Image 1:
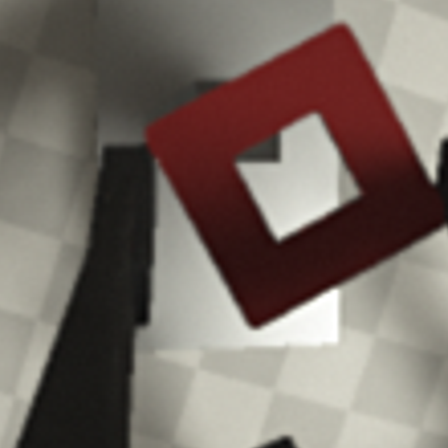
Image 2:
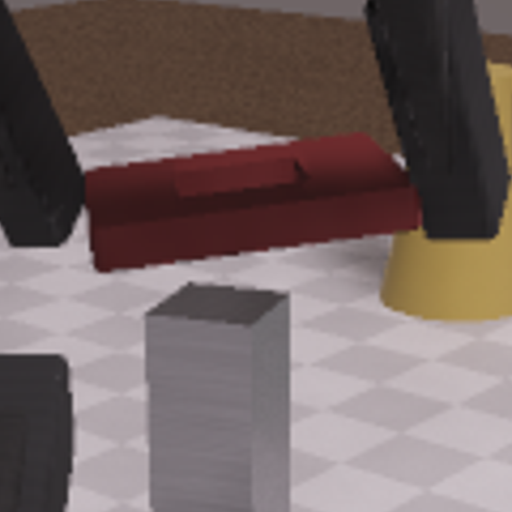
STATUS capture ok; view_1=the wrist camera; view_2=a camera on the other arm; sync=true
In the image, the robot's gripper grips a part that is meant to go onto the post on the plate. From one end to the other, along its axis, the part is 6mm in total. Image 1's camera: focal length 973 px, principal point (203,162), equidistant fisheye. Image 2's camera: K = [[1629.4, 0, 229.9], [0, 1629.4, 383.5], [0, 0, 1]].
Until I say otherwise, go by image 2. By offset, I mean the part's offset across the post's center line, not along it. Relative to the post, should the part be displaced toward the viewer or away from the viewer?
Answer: Away from the viewer
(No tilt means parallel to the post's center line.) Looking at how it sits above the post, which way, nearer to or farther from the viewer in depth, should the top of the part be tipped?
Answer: Toward the viewer
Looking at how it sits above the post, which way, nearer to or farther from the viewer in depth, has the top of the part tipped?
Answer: Away from the viewer
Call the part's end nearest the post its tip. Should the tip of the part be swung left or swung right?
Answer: It should be swung left.
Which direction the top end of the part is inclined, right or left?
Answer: It is inclined to the left.
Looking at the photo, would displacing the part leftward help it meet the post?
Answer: Yes
